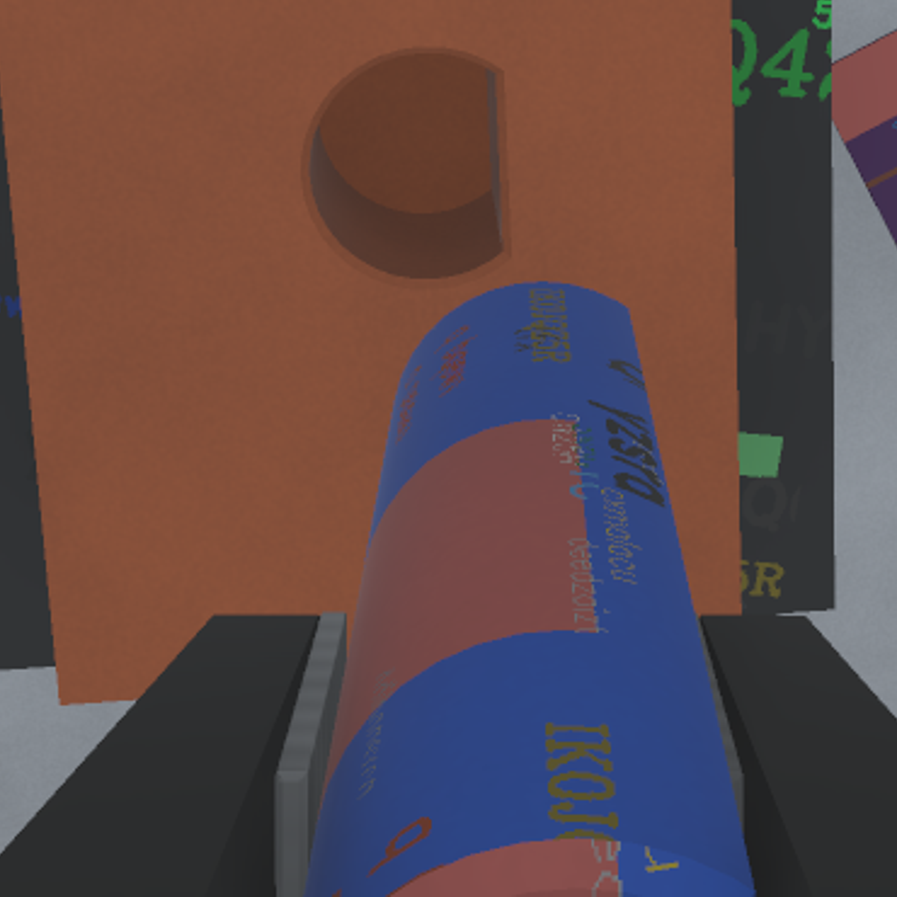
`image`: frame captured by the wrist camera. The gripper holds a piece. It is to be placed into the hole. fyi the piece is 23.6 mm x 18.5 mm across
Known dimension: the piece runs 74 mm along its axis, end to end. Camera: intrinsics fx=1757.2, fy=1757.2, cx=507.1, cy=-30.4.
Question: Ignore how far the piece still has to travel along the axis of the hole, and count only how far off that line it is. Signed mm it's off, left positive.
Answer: -7.4 mm
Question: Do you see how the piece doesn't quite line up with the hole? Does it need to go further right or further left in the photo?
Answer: It needs to go further left.
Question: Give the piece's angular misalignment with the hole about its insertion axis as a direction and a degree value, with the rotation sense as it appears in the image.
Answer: clockwise 3 deg
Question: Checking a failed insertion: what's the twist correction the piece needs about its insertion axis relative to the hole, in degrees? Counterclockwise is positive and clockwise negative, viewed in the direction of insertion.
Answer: 3°
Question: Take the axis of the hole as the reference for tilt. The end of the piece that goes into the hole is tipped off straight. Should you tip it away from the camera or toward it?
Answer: toward
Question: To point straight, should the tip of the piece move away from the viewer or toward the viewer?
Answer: toward
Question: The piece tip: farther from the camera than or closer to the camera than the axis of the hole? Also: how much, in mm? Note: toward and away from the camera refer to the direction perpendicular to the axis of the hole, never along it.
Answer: Farther, 4.5 mm
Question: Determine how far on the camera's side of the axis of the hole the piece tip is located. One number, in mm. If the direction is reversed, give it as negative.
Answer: -4.5
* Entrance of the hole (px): (427, 169)
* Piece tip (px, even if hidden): (541, 421)
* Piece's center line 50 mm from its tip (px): (558, 784)
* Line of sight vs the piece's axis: 21°
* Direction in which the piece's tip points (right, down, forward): [0.00, -0.12, 0.99]
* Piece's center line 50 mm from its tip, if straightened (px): (622, 843)
